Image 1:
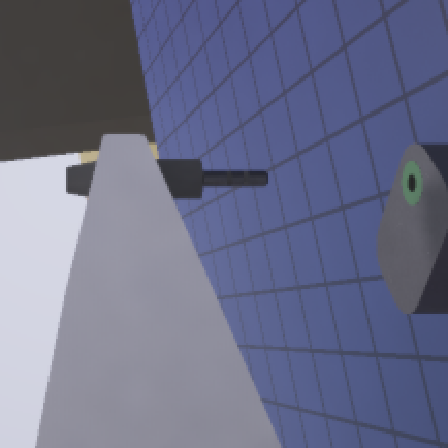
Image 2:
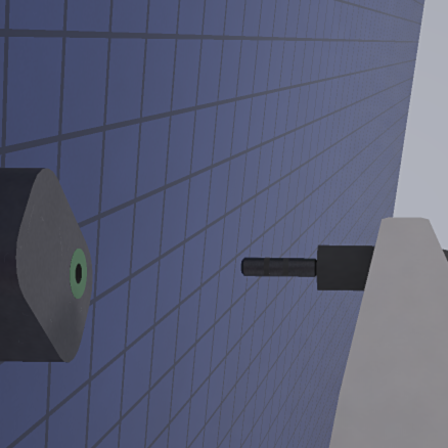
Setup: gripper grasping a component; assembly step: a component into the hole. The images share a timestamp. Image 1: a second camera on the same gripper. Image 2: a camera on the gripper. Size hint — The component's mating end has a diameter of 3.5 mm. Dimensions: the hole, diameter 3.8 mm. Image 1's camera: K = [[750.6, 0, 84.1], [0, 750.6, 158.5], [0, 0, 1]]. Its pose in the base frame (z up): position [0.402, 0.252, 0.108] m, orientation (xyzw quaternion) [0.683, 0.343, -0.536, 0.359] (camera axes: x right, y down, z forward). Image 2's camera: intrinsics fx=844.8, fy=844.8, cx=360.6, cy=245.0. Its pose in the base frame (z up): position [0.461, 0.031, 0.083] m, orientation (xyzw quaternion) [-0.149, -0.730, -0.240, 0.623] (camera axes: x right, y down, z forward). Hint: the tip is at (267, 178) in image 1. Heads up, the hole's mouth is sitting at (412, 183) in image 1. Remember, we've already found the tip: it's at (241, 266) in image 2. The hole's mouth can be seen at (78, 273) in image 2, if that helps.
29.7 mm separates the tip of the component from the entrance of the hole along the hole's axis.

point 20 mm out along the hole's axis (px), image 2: (187, 274)
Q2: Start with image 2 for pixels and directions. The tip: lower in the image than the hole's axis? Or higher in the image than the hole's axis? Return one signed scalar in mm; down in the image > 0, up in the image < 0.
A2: -2
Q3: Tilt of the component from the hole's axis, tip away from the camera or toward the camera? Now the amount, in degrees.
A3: 0.0°
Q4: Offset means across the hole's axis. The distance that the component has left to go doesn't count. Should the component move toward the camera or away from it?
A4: toward
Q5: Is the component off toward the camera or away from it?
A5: away
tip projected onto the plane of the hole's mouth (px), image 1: (408, 176)
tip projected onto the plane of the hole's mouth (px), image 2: (80, 264)
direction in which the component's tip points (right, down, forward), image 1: [1.00, -0.01, 0.02]
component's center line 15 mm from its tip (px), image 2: (323, 267)
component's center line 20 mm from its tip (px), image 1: (171, 179)
